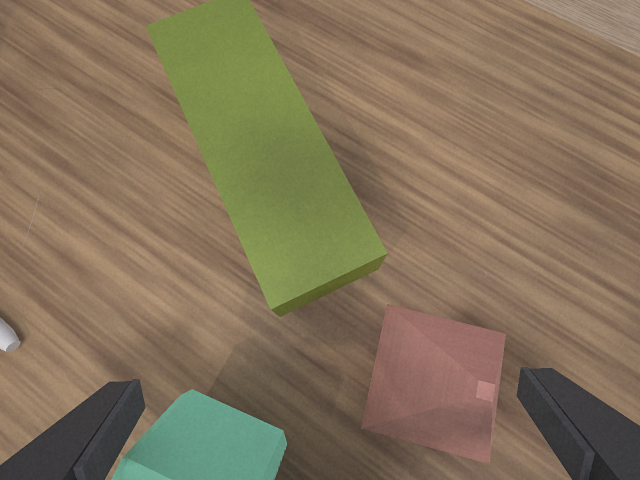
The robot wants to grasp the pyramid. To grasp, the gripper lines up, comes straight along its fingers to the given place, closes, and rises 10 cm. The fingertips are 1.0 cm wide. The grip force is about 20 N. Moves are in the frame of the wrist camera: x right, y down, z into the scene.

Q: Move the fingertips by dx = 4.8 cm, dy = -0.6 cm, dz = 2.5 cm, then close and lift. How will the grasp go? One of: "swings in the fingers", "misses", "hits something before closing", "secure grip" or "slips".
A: slips

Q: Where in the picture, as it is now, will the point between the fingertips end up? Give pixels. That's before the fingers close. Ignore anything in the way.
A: [462, 344]

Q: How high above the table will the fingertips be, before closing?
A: 3.6 cm

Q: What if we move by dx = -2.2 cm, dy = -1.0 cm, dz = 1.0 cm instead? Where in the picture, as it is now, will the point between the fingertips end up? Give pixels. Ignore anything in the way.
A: [258, 342]

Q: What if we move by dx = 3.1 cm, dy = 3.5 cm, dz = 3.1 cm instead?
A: [411, 450]
